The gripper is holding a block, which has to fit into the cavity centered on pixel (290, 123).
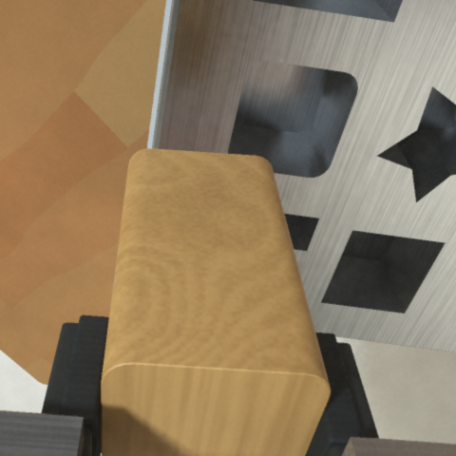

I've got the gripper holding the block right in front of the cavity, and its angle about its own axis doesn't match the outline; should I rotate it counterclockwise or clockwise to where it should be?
Rotate it 3.9° clockwise.
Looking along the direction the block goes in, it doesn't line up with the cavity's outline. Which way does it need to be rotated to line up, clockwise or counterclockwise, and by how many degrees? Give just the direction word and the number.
clockwise 3.9
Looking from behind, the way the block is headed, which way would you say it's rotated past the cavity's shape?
Counterclockwise.
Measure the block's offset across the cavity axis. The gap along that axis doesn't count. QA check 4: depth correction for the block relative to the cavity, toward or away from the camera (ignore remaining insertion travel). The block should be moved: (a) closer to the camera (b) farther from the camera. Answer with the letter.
b
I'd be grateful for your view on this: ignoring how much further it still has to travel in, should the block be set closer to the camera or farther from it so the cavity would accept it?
farther
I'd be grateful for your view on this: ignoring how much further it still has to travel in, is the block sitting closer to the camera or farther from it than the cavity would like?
closer
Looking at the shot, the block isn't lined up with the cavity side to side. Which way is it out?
Left
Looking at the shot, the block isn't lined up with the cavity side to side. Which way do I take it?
Right
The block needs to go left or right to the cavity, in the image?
Right
